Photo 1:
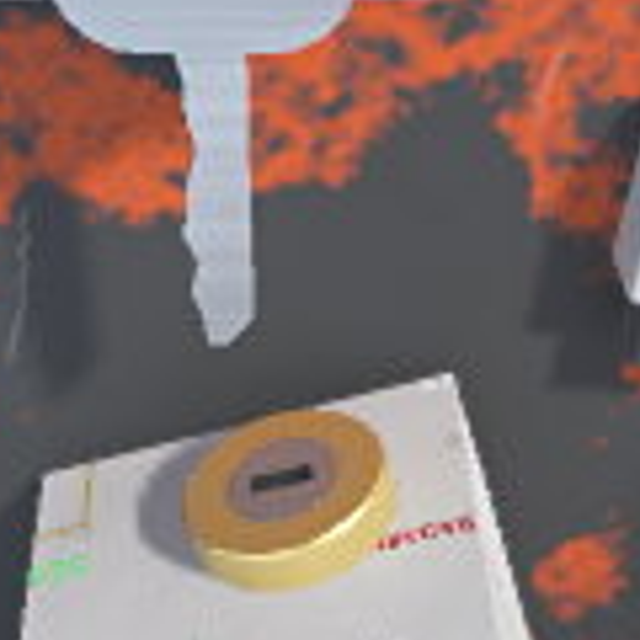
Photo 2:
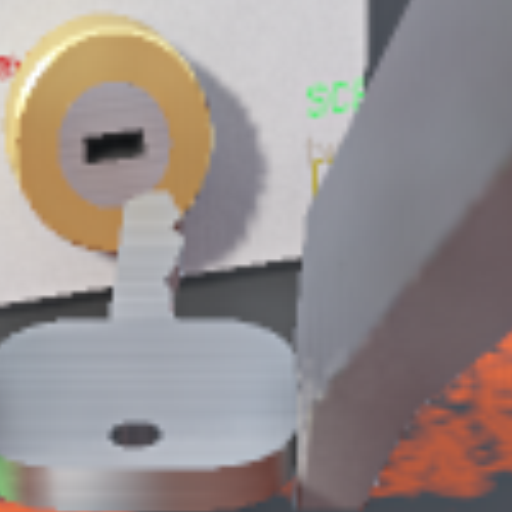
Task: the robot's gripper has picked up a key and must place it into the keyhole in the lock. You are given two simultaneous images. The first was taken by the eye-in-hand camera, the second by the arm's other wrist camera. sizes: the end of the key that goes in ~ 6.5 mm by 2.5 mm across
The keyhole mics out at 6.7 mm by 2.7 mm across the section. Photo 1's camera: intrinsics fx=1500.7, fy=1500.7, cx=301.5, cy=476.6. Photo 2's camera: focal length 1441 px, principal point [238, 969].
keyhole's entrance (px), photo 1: [282, 478]
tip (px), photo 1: [220, 335]
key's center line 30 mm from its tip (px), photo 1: [206, 36]
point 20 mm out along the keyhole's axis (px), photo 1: [220, 329]
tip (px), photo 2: [160, 204]
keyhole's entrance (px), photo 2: [114, 146]
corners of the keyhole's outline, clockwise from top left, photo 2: [82, 137], [143, 128], [145, 155], [85, 164]
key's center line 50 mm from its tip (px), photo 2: [135, 463]
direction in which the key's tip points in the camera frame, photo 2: [0.00, -0.74, 0.67]
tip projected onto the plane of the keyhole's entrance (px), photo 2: [113, 136]
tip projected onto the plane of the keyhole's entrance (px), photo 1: [282, 485]
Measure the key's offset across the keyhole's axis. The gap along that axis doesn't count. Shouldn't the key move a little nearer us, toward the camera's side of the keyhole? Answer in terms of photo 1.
No
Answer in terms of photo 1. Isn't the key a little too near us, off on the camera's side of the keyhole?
Yes
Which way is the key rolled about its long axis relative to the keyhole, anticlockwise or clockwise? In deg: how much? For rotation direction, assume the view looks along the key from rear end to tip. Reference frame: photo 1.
clockwise, 2 deg
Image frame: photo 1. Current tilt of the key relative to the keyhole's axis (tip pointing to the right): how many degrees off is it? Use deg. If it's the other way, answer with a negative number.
-16
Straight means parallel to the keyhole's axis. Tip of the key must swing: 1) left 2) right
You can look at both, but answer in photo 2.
1
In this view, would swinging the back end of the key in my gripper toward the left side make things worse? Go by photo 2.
Yes
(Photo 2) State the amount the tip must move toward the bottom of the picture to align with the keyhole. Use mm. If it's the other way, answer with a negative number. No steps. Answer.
1.0
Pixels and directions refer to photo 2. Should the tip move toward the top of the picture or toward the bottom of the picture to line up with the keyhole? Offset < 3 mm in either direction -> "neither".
neither
